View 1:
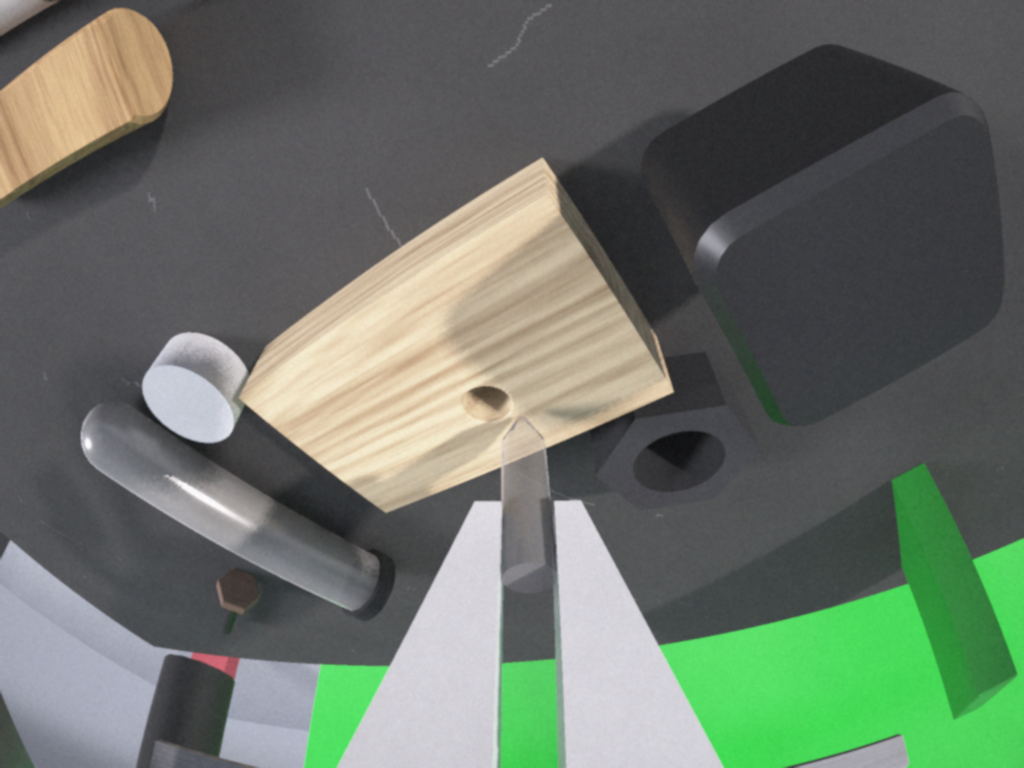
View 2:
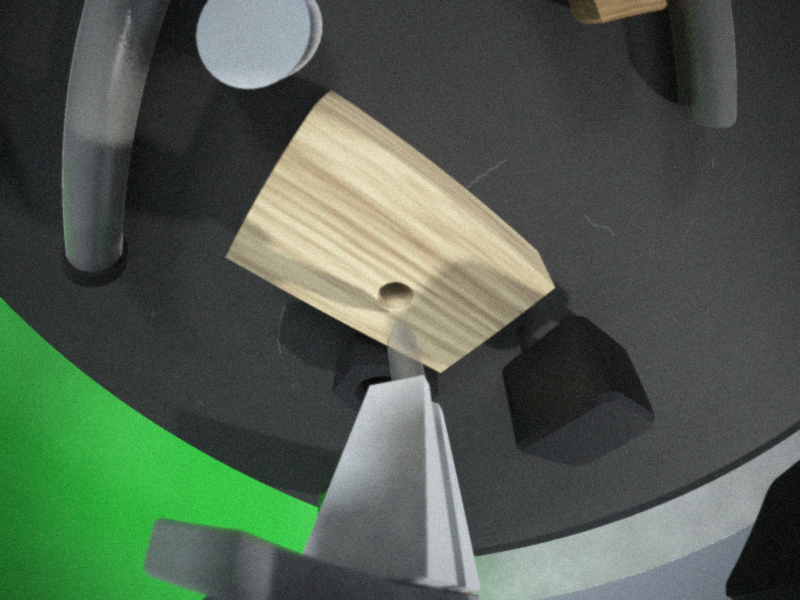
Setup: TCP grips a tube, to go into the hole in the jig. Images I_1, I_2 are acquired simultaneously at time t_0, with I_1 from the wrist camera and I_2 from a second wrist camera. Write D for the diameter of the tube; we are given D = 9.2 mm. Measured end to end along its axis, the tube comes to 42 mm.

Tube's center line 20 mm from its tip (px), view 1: (525, 485)
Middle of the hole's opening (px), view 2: (395, 296)
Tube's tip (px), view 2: (399, 322)
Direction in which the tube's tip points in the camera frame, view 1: [-0.02, -0.57, 0.82]
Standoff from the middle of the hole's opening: 3.2 mm
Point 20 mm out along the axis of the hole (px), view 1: (482, 475)
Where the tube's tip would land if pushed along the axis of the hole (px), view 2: (399, 315)
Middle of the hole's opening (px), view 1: (486, 405)

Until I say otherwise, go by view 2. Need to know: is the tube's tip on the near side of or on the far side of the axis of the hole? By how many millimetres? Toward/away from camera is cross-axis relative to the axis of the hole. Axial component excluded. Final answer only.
7.8 mm to the far side

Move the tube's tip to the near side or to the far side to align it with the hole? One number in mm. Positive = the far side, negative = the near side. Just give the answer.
-7.8
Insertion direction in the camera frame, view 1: [0.01, -0.66, 0.75]
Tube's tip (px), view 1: (521, 419)

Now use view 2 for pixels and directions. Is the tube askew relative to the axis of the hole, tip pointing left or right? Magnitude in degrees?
6.9 degrees left
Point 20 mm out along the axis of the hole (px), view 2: (394, 345)
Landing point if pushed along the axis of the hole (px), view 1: (521, 409)
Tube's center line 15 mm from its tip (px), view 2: (405, 358)
